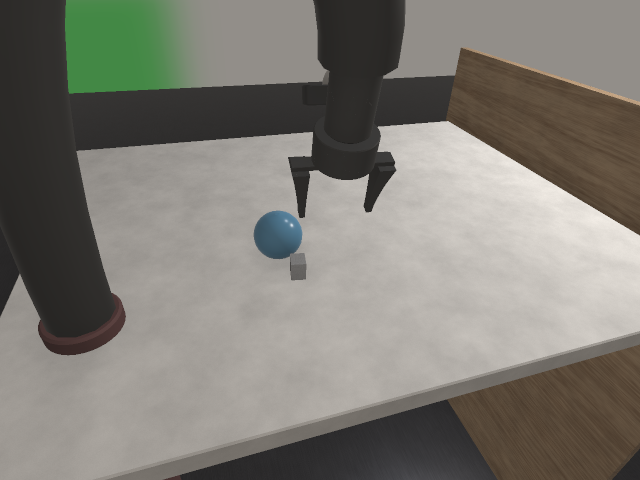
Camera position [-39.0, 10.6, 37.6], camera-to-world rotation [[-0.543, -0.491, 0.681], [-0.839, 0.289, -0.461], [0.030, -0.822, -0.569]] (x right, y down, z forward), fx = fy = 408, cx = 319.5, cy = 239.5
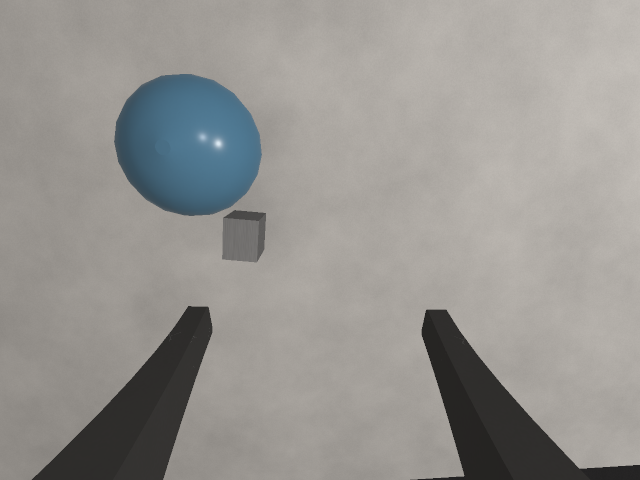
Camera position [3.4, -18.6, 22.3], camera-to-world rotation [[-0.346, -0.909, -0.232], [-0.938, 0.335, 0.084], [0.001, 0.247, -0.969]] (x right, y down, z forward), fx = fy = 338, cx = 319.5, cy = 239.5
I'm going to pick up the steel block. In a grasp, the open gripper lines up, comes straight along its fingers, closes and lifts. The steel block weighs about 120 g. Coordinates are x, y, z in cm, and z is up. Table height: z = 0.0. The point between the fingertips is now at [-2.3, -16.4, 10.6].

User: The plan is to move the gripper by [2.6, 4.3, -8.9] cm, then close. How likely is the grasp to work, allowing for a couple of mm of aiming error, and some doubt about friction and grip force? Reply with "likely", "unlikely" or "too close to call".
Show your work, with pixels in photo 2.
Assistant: Open fingertips: [175, 237] and [304, 238]
Their height above the table: 1.7 cm
Way in: clear.
The fingers overlap it by 1.3 cm from their tips.
Width at the pads: 2.1 cm
Once gripped, the pads press on it head-on.
Weight: about 120 g
Center of mass: [245, 235]
The pads can hold that.
Answer: likely

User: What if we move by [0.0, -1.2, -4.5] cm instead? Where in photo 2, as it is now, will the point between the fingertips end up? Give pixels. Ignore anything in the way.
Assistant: [340, 269]

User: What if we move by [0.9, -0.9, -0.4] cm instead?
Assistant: [332, 287]

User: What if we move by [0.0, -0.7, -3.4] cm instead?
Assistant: [330, 280]

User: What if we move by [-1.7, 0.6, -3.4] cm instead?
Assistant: [317, 319]

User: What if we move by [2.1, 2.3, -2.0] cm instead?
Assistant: [250, 271]

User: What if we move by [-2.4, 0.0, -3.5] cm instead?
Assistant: [334, 327]

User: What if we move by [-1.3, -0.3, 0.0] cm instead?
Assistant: [335, 346]
